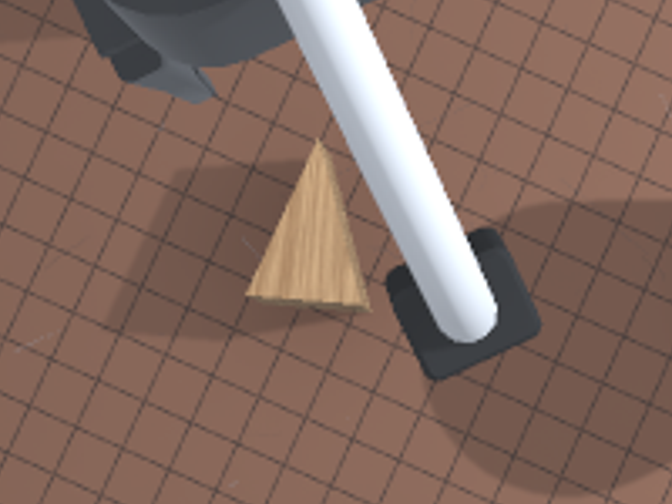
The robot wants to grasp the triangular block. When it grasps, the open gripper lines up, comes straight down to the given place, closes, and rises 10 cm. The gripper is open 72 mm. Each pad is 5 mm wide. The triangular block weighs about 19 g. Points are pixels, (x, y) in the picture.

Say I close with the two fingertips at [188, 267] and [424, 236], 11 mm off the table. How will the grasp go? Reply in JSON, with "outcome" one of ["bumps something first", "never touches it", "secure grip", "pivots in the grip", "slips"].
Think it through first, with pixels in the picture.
Way in: clear.
The fingers overlap it by 30 mm from their tips.
Width at the pads: 23 mm
Once gripped, the pads press on it about 20° from head-on.
Weight: about 19 g
Center of mass: [315, 251], 1 mm horizontally from the middle of where it's gripped
The pads can hold that.
Answer: {"outcome": "secure grip"}
